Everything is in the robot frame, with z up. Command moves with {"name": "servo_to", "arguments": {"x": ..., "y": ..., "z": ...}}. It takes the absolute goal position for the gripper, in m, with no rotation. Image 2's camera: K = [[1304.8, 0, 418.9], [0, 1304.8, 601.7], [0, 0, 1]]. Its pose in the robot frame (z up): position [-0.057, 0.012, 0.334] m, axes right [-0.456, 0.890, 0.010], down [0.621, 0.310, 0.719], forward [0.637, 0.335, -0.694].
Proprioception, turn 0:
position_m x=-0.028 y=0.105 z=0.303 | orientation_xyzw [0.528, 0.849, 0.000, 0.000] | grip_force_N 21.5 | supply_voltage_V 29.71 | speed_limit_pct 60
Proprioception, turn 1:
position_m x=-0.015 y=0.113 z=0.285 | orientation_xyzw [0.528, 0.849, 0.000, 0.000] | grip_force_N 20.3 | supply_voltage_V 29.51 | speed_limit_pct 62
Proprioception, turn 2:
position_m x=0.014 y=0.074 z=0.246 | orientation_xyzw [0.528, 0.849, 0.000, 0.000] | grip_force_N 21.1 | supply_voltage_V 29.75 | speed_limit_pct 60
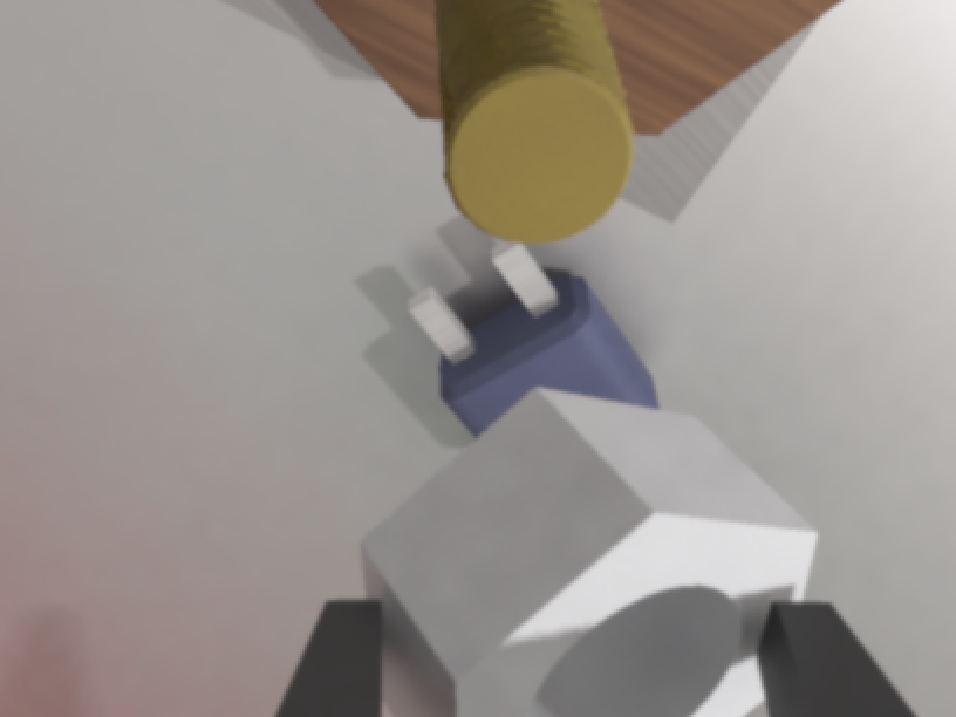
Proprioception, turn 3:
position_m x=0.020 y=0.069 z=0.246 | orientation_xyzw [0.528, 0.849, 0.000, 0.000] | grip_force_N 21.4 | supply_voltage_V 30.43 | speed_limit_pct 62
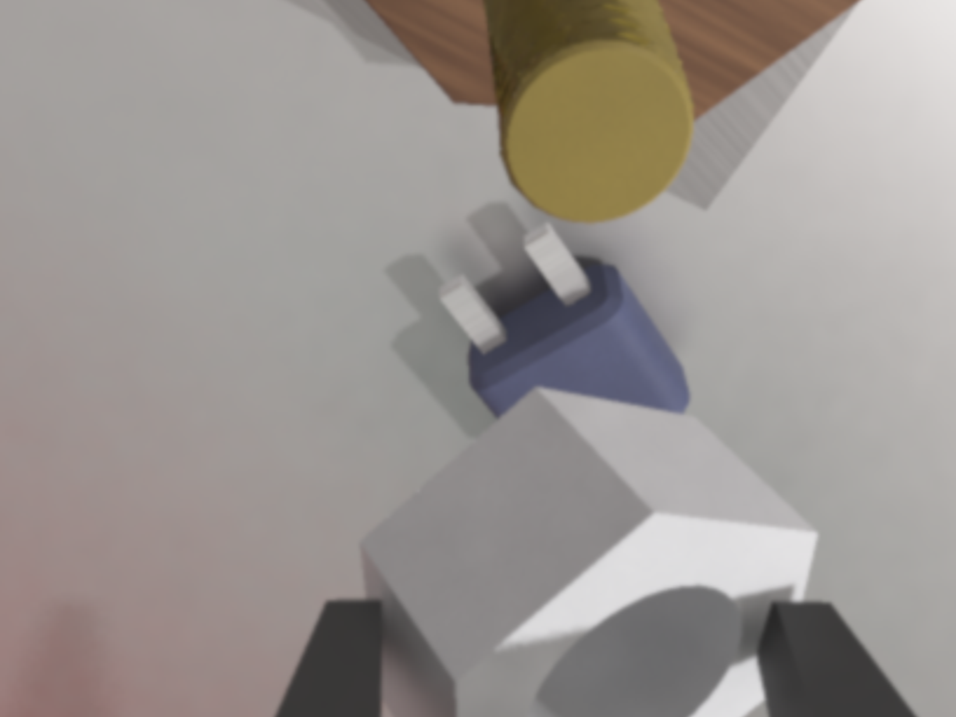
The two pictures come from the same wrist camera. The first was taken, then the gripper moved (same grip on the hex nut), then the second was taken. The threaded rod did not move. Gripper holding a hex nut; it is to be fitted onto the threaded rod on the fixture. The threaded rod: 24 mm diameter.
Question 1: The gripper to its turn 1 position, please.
{"name": "servo_to", "arguments": {"x": -0.015, "y": 0.113, "z": 0.285}}

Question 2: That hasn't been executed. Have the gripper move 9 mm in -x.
{"name": "servo_to", "arguments": {"x": 0.011, "y": 0.069, "z": 0.246}}
